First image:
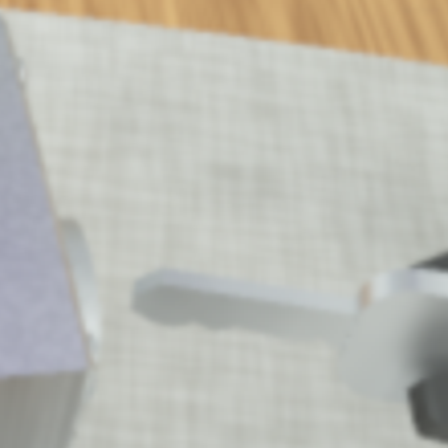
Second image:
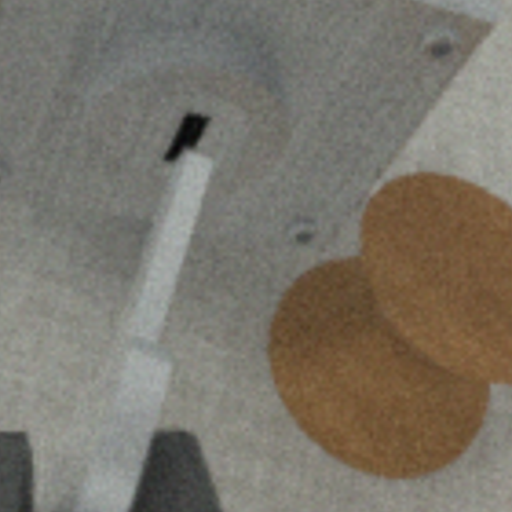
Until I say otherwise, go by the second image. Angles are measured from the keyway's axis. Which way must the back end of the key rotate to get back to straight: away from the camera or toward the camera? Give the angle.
Away from the camera, 6°
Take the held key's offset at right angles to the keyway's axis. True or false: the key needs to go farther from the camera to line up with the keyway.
True
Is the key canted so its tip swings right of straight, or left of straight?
Right
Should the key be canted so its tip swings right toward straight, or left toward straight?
Left
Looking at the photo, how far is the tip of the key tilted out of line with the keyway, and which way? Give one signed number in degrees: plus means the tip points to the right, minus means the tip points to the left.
15°
